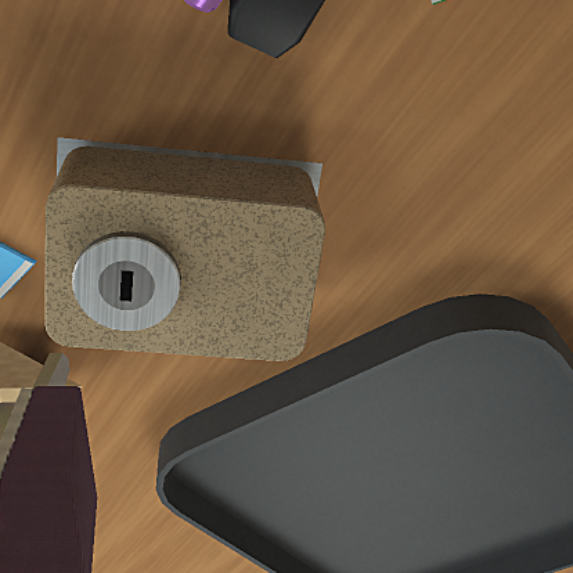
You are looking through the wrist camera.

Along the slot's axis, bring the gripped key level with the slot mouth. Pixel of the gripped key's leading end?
(102, 219)
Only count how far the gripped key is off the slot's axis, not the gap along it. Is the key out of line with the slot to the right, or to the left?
left
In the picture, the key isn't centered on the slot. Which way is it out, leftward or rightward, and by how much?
Leftward, 8.9 mm
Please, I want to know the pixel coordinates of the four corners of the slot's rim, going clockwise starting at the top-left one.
(121, 270), (133, 271), (131, 301), (119, 300)
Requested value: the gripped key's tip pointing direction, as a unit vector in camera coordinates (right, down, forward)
[0.00, -0.41, 0.91]
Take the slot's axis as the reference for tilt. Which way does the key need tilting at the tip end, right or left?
Left
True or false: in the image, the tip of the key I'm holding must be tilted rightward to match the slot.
False
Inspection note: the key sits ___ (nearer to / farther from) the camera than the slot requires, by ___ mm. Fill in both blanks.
Nearer to, 15.9 mm
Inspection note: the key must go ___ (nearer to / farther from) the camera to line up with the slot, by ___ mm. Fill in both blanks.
Farther from, 15.9 mm
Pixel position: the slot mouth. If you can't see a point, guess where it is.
(126, 285)
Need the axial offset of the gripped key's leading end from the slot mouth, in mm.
60.3 mm
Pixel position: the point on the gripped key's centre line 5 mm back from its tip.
(55, 379)
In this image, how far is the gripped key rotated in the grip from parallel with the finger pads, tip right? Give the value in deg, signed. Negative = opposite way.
0
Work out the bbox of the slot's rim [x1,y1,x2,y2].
[119, 270, 133, 301]
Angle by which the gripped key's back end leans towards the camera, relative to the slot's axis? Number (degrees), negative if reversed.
2
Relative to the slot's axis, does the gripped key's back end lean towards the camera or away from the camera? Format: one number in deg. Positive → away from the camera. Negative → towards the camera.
-2
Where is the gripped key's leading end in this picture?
(62, 364)
